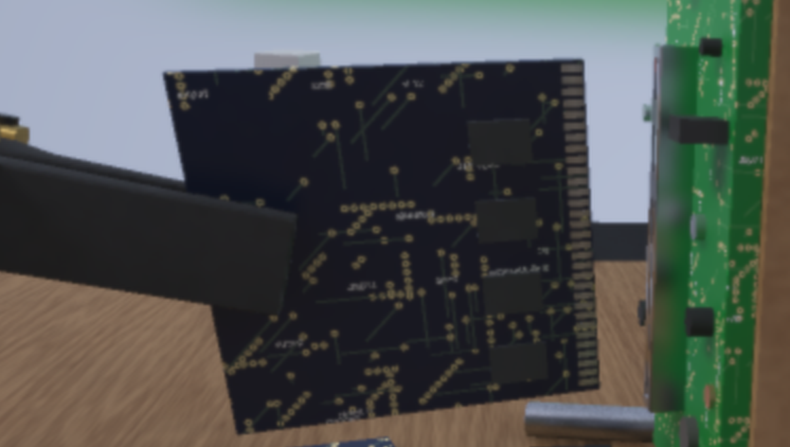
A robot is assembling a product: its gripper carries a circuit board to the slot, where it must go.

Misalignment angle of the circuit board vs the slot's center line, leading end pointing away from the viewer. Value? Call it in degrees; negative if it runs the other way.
2

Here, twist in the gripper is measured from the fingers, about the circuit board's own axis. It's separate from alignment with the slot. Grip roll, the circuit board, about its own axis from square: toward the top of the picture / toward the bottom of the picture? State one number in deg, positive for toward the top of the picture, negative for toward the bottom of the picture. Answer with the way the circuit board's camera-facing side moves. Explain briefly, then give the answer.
Across its leading end, its midline runs from (583, 65) to (599, 382)
Square in the fingers, that would run from (578, 62) to (605, 392)
So it's rolled about 11° toward the bottom of the picture
Final answer: -11

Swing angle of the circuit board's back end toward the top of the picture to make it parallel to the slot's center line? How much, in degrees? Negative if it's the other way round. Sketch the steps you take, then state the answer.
Leading end at (592, 233)
30 mm back along its center line: (421, 247)
If it were straight, that would be at (420, 231)
The difference has a component of 16.0 px toward the bottom of the picture
At about 5.71 px/mm, that's 16.0 / 5.71 = 2.8 mm
Its back end leans asin(2.8 / 30) = 5° that way, so its leading end points toward the top of the picture
Final answer: 5

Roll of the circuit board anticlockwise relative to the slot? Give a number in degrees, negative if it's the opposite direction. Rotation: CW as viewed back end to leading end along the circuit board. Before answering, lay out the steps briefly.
Across its leading end, its midline runs from (583, 65) to (599, 382)
Matched to the slot, that would run from (579, 62) to (603, 390)
So it's rolled about 8° clockwise
Final answer: -8
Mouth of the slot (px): (650, 234)
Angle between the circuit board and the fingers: 17°
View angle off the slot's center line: 80°
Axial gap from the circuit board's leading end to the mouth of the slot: 10.9 mm
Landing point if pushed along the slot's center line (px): (650, 234)
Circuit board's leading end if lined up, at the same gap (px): (592, 233)
